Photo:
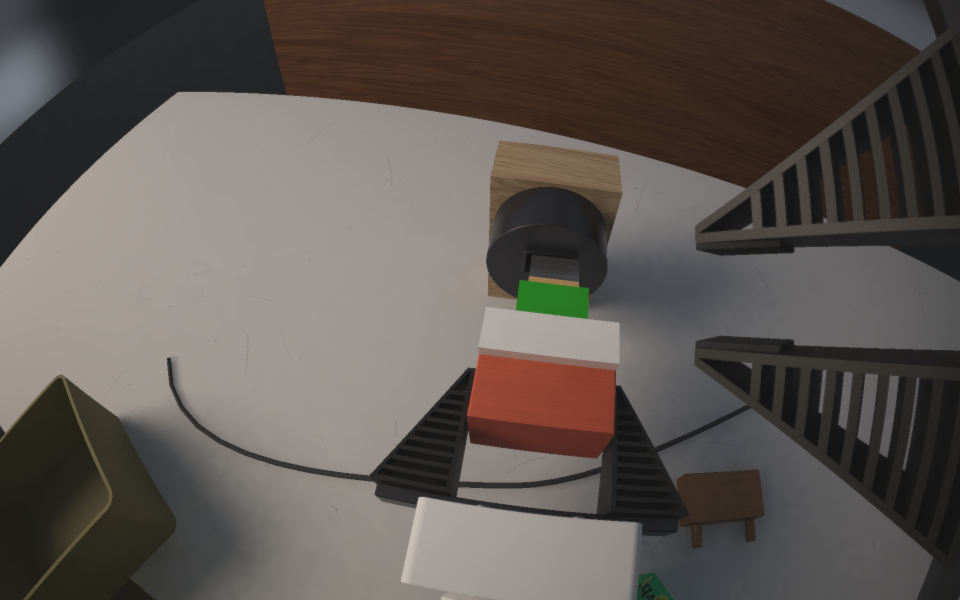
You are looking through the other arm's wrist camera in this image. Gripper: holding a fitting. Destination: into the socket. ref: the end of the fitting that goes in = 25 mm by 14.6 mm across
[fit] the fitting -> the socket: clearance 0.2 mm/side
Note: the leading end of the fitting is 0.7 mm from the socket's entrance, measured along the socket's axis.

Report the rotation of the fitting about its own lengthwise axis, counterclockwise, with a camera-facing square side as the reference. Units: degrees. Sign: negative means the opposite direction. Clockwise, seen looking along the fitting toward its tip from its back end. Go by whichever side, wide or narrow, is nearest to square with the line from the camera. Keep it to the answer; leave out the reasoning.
-3

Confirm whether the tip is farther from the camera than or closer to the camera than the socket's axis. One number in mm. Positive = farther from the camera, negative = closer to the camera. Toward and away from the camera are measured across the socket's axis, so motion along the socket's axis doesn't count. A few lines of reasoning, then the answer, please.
Tip at [554, 266], socket at [549, 265]
Gap along the axis ≈ 0.7 mm
Pushed straight in, it lands at [554, 265]
Its miss has a component of 1.0 px closer to the camera
Scale that way ≈ 1.25 px/mm
Offset = 1.0 / 1.25 = 0.8 mm
Final answer: -0.8

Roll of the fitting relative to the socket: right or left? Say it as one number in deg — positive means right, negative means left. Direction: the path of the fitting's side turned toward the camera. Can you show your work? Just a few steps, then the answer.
Across its tip, its midline runs from [532, 263] to [576, 268]
Matched to the socket, that would run from [532, 263] to [576, 269]
So it's rolled about 1° left
Final answer: -1

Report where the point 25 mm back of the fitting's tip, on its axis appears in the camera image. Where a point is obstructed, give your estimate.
[551, 304]

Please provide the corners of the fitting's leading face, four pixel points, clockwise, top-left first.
[533, 254], [578, 260], [574, 277], [531, 272]

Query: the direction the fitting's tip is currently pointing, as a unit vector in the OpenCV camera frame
[0.16, -0.79, 0.59]

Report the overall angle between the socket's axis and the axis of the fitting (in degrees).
0

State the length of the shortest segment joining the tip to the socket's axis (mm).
2.8
